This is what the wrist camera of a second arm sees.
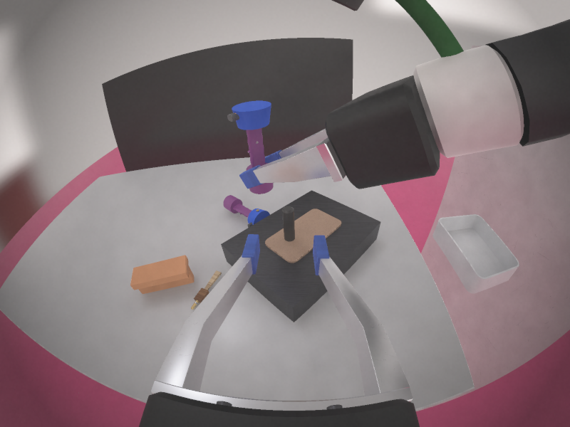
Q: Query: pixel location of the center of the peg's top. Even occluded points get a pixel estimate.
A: (287, 208)
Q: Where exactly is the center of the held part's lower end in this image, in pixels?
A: (261, 186)
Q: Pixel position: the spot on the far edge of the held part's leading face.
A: (261, 180)
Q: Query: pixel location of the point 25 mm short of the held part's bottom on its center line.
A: (258, 165)
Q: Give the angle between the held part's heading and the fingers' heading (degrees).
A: 57°
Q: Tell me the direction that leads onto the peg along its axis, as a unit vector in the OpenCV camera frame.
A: [0.05, 0.81, 0.59]
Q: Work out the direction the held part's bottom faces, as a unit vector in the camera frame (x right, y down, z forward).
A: [0.03, 0.74, 0.67]
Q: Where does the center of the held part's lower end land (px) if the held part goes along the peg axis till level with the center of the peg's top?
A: (264, 208)
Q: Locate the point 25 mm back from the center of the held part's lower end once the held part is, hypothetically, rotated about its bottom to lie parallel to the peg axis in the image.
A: (258, 164)
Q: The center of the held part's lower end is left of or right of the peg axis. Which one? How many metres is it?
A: Left, 0.025 m
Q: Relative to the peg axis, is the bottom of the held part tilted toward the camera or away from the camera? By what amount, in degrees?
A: Away, 6°
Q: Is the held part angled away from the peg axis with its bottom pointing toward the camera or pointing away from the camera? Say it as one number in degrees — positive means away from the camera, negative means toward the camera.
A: 6
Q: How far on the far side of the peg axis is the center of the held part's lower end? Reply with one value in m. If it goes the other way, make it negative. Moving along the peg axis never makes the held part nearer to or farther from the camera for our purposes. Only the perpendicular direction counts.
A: 0.003
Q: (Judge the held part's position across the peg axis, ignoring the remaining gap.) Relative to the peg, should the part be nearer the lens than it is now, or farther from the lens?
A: Nearer
